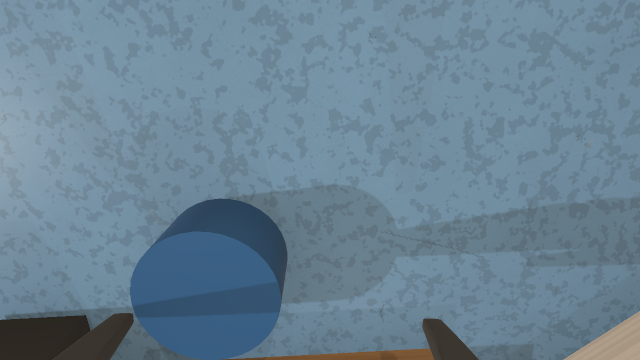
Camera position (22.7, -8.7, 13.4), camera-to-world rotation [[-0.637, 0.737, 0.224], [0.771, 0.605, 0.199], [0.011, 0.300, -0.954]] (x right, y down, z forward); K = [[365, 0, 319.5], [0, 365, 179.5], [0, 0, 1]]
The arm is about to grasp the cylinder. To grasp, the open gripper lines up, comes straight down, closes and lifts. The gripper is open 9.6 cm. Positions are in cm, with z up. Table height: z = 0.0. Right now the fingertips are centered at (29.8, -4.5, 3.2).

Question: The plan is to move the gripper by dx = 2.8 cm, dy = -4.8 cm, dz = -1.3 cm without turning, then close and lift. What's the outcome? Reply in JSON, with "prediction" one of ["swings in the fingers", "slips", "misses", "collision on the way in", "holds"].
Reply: {"prediction": "collision on the way in"}
